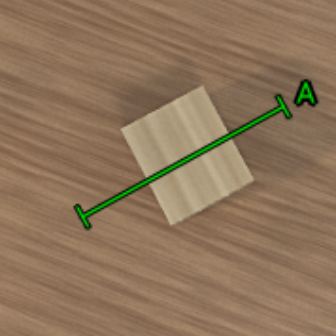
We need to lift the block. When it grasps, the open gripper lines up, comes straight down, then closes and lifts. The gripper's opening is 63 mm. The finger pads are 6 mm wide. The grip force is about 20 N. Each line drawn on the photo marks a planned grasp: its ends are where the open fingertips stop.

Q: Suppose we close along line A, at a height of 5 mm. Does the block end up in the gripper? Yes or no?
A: Yes
